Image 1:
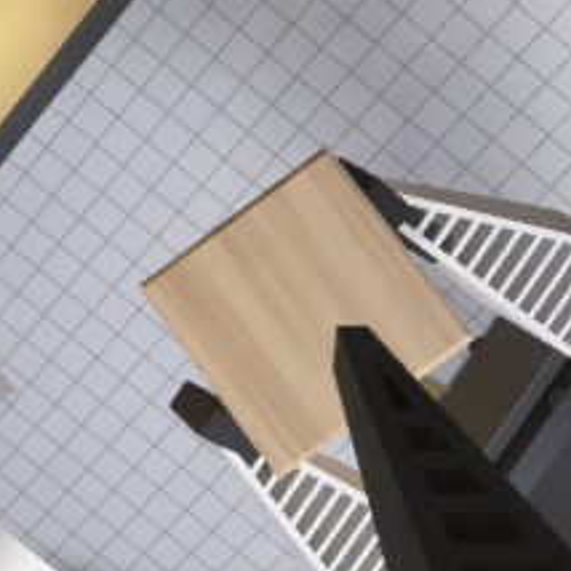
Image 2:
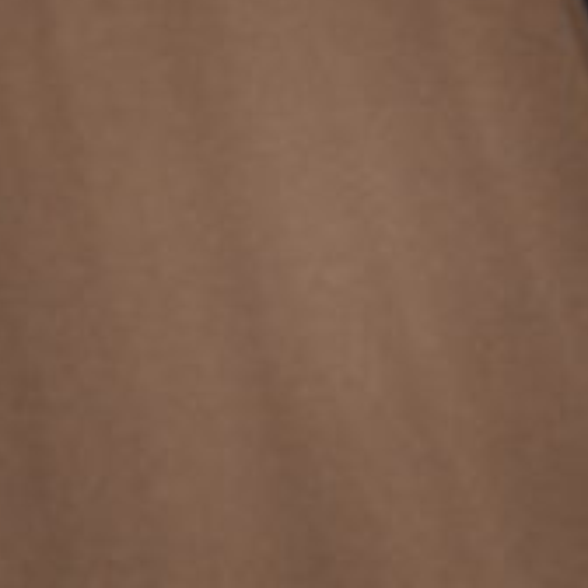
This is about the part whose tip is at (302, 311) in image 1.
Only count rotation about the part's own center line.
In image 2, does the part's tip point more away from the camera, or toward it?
Away

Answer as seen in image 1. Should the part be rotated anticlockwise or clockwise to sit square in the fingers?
Anticlockwise
